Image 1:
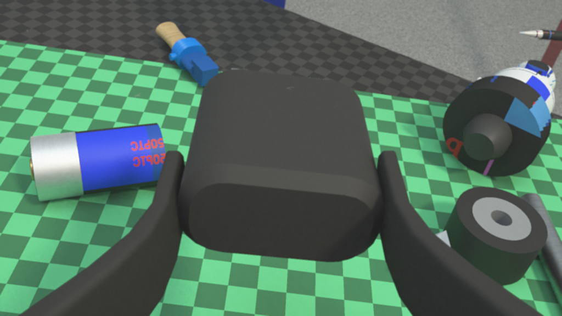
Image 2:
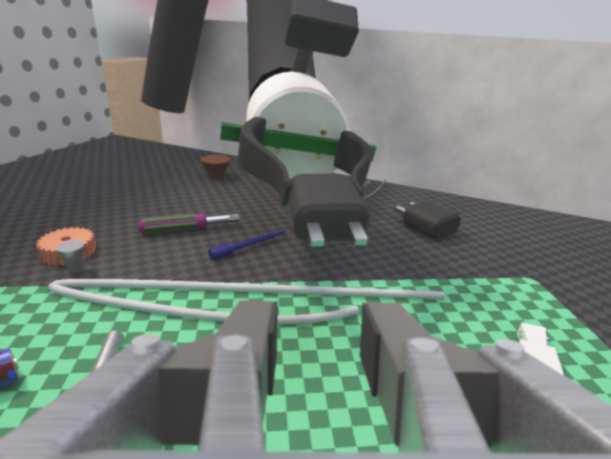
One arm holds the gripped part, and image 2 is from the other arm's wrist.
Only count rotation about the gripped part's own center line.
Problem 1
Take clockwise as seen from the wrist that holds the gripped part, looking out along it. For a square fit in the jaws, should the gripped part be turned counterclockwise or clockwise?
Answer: Counterclockwise
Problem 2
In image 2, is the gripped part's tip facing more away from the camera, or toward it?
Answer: Toward
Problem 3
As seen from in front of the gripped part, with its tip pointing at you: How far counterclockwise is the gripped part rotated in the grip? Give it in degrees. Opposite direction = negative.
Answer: 8
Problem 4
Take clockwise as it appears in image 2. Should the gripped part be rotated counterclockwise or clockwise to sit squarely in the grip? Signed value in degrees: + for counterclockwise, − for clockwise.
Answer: -8
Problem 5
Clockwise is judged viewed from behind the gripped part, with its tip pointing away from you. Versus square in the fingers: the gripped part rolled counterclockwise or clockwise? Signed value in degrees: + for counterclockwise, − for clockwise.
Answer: -8
